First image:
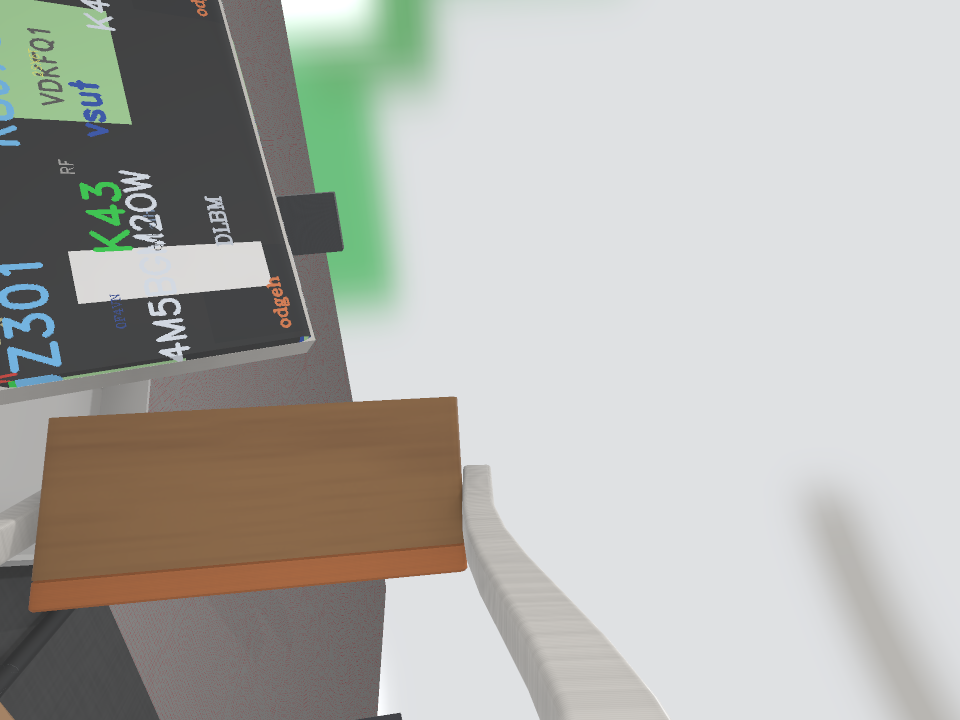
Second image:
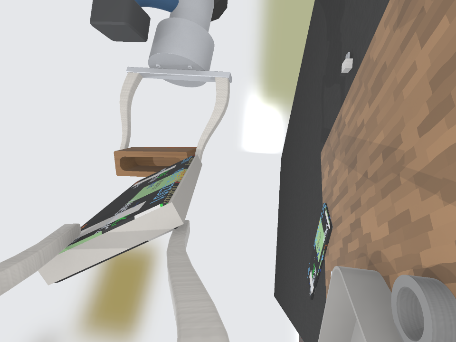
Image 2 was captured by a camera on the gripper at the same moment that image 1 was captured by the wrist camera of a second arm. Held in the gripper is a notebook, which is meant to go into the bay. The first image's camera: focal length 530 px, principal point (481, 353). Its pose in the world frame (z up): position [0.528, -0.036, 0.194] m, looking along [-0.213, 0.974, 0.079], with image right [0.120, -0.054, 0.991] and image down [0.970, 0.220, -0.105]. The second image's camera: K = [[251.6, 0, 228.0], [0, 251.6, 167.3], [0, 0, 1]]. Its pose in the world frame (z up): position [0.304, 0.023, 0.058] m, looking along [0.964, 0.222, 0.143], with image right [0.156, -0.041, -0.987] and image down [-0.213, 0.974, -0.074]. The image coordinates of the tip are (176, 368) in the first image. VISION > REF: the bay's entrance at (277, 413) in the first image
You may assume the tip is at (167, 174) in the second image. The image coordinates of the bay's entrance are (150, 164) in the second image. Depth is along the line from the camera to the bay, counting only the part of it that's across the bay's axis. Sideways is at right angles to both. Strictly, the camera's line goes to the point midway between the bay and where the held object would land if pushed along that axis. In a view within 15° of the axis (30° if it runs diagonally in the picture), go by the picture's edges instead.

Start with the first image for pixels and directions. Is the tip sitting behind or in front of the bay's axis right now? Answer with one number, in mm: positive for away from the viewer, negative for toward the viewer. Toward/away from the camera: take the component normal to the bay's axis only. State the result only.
13
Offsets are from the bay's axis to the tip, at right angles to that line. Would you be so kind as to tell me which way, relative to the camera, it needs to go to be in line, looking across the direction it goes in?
Toward the camera
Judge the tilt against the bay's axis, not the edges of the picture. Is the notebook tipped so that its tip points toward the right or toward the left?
Its tip points toward the right.
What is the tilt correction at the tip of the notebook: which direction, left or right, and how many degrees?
Left, 14°
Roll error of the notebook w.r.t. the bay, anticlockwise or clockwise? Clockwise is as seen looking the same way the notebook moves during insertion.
Anticlockwise
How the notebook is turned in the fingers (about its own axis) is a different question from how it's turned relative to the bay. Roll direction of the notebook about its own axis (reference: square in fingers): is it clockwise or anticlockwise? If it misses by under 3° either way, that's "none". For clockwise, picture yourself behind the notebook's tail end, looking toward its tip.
Anticlockwise
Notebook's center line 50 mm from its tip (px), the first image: (129, 162)
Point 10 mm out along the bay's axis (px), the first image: (278, 365)
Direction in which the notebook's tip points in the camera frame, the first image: [0.31, 0.93, -0.17]
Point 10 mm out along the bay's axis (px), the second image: (144, 166)
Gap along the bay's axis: 11 mm
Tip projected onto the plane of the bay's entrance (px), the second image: (173, 171)
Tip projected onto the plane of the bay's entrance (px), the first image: (173, 423)
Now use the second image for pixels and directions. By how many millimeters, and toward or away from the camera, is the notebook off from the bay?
18 mm toward the camera.
